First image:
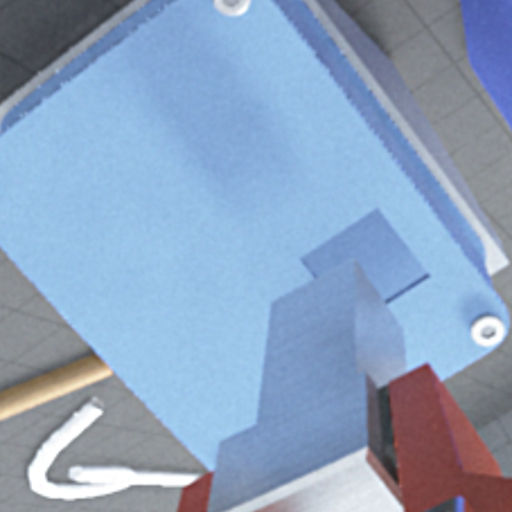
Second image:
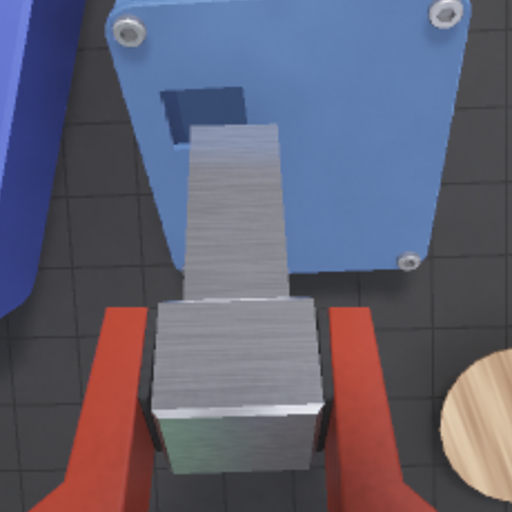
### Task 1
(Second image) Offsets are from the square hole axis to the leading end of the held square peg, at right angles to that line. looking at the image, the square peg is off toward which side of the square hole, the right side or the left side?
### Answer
the right side

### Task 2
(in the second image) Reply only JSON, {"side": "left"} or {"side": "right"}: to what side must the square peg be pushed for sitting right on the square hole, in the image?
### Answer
{"side": "left"}

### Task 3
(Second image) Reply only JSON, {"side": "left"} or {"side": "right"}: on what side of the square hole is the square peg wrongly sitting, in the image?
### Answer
{"side": "right"}

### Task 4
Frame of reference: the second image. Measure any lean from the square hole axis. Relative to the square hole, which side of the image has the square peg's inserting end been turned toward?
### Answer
Left

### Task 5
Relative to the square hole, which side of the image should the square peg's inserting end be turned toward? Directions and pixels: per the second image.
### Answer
Right

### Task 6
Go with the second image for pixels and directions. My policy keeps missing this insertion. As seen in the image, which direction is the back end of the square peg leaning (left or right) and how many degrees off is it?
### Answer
Right, 2 degrees

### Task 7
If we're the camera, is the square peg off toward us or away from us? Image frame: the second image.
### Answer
toward us

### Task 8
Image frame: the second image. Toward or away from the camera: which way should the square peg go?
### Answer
Away from the camera

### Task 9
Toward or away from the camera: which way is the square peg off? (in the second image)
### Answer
Toward the camera

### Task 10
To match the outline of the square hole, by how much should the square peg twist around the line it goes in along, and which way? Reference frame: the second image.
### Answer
Anticlockwise, 4°.

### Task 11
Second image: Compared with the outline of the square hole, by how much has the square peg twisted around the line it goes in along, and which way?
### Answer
Clockwise, 4°.
